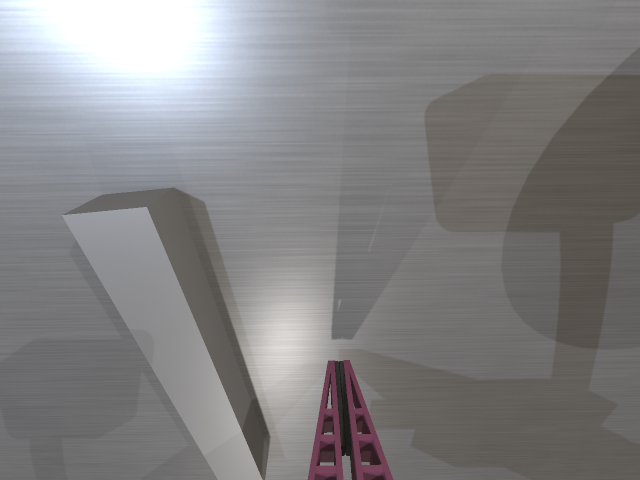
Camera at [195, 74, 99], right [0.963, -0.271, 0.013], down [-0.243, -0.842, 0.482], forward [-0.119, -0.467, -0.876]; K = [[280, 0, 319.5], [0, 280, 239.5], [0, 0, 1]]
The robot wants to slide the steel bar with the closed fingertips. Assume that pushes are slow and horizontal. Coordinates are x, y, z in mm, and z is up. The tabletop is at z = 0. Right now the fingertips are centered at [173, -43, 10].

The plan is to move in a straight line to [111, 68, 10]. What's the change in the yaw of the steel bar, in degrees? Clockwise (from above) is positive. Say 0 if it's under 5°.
-14

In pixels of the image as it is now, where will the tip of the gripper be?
[71, 184]

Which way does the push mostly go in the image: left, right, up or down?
left

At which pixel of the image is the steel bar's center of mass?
[204, 377]

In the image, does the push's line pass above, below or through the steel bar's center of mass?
Above it

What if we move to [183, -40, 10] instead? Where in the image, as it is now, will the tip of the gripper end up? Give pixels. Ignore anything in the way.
[358, 357]
